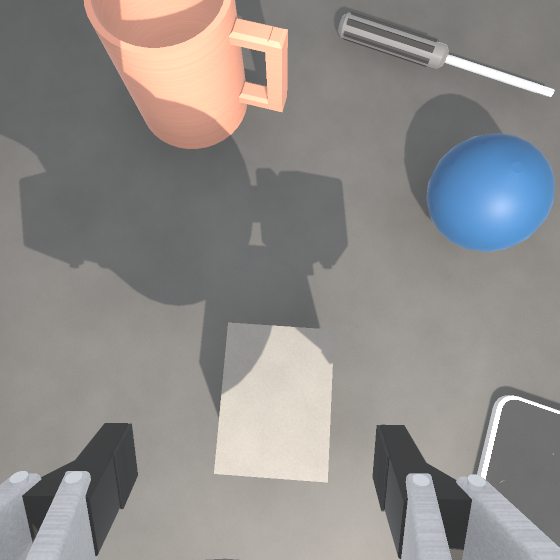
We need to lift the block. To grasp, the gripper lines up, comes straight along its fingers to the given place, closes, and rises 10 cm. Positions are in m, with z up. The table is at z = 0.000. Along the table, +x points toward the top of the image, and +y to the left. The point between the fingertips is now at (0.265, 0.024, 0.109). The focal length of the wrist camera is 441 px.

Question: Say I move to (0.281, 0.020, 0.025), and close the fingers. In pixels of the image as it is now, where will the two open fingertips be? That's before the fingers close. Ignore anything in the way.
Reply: (196, 391) and (349, 392)

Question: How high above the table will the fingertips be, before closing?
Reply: 0.025 m

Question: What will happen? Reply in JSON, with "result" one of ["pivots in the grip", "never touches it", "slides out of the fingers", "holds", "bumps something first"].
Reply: {"result": "holds"}

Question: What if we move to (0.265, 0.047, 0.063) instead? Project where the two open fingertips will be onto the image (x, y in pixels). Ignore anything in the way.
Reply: (119, 432) and (302, 433)

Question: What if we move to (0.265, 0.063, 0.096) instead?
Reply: (42, 443) and (262, 445)

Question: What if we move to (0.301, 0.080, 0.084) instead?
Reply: (28, 348) and (224, 349)

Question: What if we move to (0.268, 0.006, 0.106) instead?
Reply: (191, 438) and (424, 440)

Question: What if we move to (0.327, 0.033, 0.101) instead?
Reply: (131, 277) and (341, 278)

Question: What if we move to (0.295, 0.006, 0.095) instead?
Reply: (199, 361) and (411, 362)

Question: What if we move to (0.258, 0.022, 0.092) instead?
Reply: (155, 460) and (372, 461)
